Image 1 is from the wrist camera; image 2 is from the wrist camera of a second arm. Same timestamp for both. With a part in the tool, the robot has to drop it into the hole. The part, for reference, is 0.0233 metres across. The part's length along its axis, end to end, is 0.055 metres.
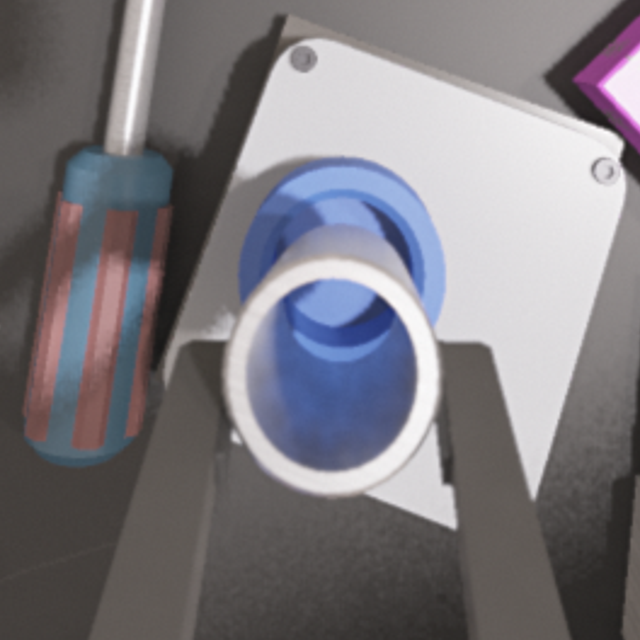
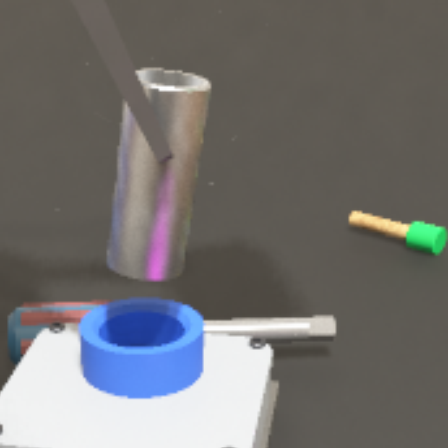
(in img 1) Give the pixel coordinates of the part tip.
(340, 298)
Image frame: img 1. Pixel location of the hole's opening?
(342, 274)
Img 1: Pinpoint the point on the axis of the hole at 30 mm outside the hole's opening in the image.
(341, 327)
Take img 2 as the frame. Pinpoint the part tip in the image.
(144, 265)
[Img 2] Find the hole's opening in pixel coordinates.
(141, 324)
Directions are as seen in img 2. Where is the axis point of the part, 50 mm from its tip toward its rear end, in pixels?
(167, 96)
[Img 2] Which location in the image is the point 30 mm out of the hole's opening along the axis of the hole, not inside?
(139, 234)
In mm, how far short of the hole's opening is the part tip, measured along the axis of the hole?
19.9 mm
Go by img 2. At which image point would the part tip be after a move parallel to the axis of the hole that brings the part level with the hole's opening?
(145, 324)
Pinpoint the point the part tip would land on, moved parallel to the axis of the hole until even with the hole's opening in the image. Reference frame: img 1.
(341, 267)
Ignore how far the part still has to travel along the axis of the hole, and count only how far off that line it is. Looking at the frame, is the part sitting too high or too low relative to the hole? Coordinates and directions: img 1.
Too high
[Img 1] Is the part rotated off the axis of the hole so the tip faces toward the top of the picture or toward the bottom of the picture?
Down
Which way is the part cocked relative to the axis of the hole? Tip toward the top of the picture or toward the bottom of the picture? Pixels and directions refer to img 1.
Down
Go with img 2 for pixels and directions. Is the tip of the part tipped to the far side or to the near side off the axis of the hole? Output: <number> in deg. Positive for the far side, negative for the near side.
-1
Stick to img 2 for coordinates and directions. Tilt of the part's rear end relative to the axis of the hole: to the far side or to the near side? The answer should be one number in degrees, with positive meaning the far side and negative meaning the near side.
1
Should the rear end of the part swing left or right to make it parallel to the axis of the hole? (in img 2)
Left
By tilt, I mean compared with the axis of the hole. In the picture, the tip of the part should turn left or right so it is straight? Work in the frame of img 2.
right
